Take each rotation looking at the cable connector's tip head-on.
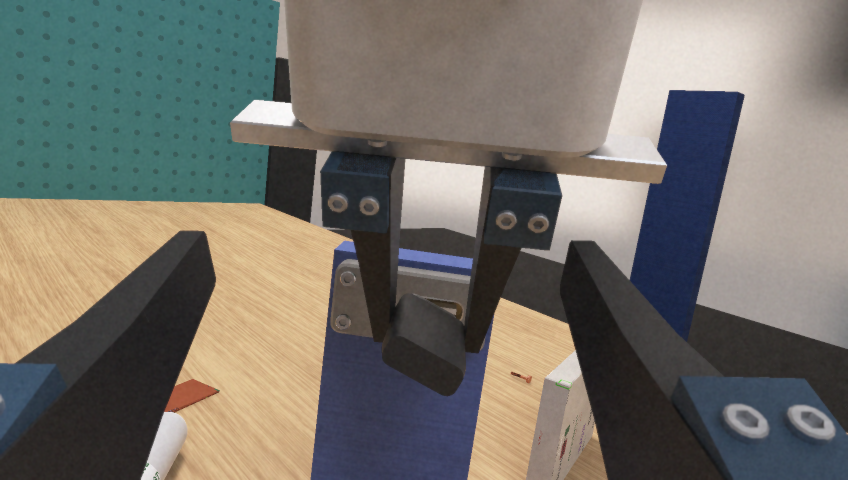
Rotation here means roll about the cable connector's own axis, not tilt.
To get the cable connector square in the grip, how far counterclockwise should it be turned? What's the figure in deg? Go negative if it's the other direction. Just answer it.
-23.9
